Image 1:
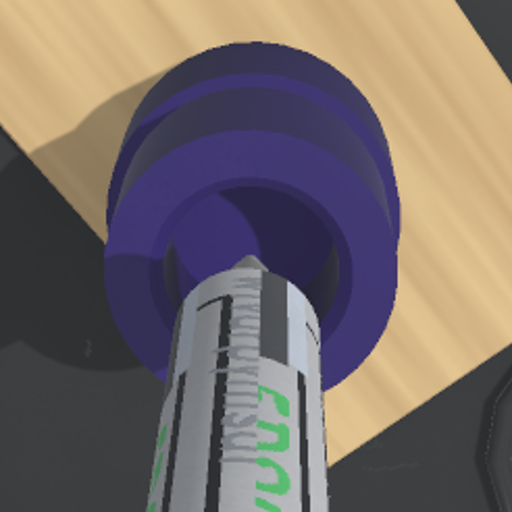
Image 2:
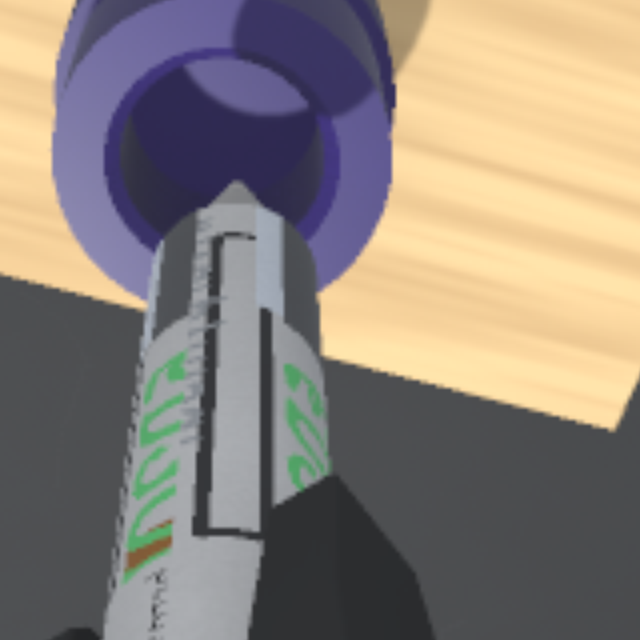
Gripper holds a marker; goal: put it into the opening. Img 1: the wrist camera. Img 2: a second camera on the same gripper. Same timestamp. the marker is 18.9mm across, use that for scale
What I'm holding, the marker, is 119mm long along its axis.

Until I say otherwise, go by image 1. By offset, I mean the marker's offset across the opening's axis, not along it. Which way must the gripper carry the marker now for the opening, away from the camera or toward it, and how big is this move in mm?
Away from the camera, 3.1 mm.
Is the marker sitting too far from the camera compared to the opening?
No
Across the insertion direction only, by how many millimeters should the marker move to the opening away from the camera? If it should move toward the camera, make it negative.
+3.1 mm
